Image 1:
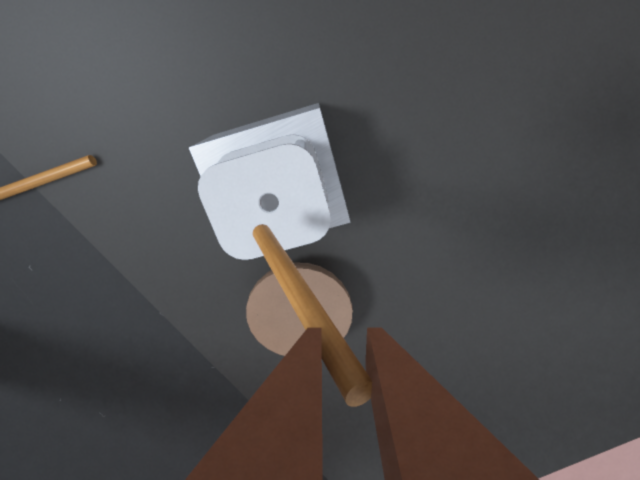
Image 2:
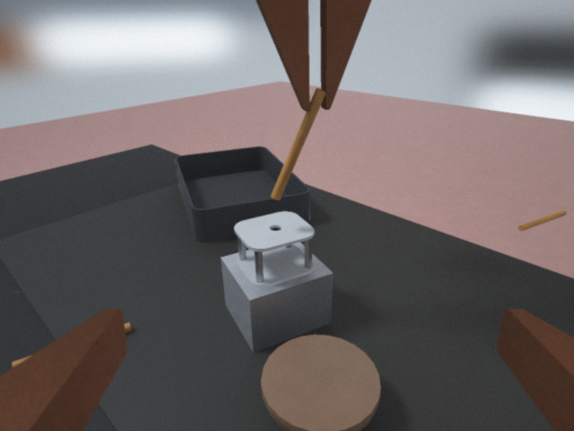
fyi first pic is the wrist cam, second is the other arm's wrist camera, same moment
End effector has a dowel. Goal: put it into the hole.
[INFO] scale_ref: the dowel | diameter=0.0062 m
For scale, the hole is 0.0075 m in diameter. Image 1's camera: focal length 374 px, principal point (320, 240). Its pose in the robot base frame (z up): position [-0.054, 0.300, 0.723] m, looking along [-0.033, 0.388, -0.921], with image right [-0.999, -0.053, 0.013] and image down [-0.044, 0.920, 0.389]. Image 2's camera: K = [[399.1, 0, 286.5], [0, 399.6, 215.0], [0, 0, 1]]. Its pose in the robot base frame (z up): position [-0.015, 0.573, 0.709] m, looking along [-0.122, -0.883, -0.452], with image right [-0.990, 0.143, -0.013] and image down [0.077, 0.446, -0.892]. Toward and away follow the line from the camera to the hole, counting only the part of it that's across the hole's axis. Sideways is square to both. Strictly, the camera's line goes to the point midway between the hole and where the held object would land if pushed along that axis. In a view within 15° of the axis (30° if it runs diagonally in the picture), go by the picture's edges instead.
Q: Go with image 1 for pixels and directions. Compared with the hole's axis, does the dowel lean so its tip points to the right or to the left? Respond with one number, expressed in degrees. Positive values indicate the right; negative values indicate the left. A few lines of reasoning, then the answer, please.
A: Tip at (261, 232)
50 mm back along its center line: (318, 326)
If it were straight, that would be at (230, 320)
The difference has a component of 86.4 px to the right
At about 4.54 px/mm, that's 86.4 / 4.54 = 19.0 mm
Its rear end leans asin(19.0 / 50) = 22° that way, so its tip points to the left
Final answer: -22

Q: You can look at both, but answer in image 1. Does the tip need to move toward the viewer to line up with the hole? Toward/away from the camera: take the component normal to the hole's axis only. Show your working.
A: Image 1: tip at (261, 232), hole at (269, 203)
Image 2: tip at (275, 197), hole at (275, 227)
Let g be the gap along the axis, d the offset away from image 1's camera, and s the offset to the right in image 1
s ≈ 1.0 mm
In image 1 it looks 10.1 mm out along the axis: 0.32 g + 0.95 d - 0.01 s = 10.1
In image 2 it looks 18.8 mm out along the axis: 0.88 g - 0.47 d - 0.11 s = 18.8
Solving: g = 23.0 mm, d = 2.9 mm
Final answer: Yes
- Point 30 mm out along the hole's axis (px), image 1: (258, 231)
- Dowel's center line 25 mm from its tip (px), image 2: (290, 162)
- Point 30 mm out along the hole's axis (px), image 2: (274, 185)
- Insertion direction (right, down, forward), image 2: [0.01, 0.89, 0.45]
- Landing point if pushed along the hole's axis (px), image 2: (276, 229)
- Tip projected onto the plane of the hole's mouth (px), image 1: (269, 210)
